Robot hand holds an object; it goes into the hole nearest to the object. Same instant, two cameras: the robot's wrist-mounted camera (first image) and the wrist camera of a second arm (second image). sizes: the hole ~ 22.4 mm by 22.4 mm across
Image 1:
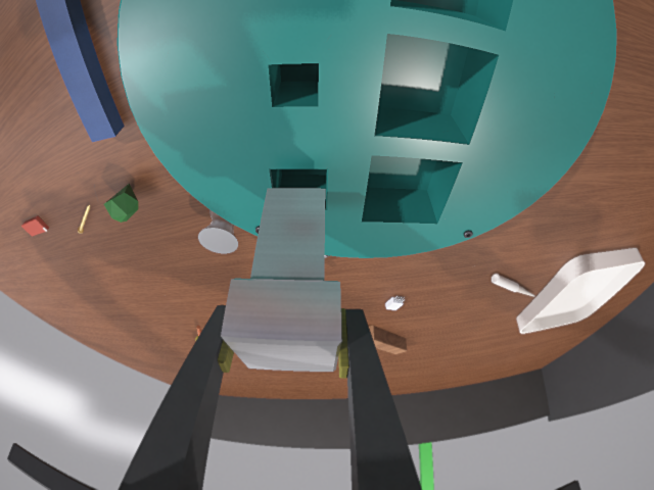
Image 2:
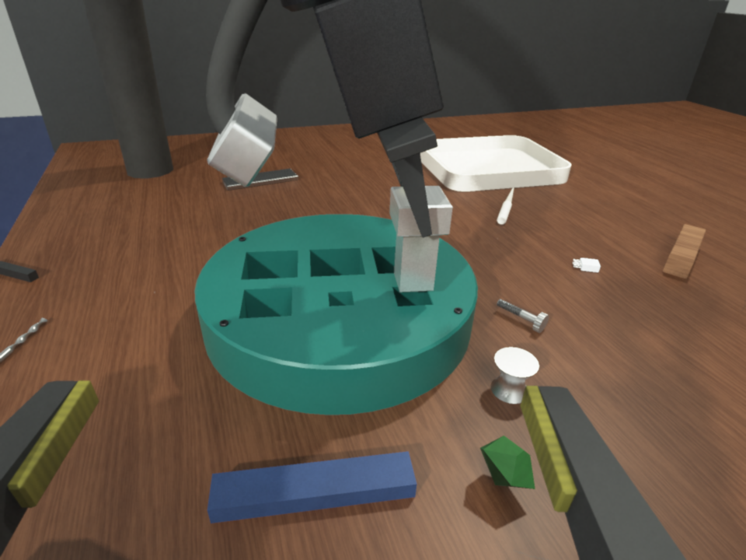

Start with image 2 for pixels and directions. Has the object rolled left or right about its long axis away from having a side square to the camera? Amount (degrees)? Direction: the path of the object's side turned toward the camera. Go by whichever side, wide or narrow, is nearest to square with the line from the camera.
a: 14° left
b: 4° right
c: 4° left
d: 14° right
d
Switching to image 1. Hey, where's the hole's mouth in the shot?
(299, 190)
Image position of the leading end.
(297, 207)
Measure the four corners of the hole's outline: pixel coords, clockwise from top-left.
(270, 170), (326, 170), (326, 209), (276, 209)
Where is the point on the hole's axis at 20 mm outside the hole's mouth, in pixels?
(296, 226)
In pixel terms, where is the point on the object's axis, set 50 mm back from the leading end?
(287, 326)
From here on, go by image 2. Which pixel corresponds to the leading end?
(413, 282)
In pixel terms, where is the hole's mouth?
(412, 295)
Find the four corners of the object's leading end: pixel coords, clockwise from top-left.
(395, 275), (425, 273), (431, 290), (400, 292)
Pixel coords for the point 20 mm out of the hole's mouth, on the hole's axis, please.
(414, 269)
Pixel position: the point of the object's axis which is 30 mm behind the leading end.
(416, 241)
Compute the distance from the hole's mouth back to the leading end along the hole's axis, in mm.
9.8 mm
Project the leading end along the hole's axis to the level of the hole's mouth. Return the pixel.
(412, 295)
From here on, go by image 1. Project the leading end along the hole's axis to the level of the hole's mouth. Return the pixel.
(299, 190)
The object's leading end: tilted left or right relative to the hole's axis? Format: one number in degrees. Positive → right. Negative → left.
0
